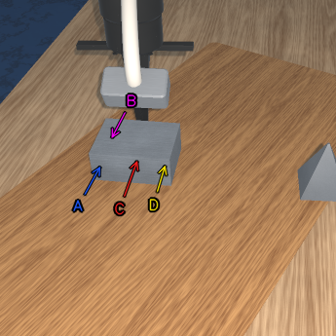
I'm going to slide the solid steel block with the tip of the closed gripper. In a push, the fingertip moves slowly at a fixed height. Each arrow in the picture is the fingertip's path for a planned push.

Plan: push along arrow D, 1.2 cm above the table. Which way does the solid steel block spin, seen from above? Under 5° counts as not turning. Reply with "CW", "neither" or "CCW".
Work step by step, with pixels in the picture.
The push goes from [157, 191] to [164, 166].
In the picture, it goes mostly up.
The center of mass is at [137, 150]. Projected to the push's height, it's at [138, 154].
The push's line passes right of the center of mass.
Pushing up, right of the center of mass, turns it counterclockwise.
Answer: CCW
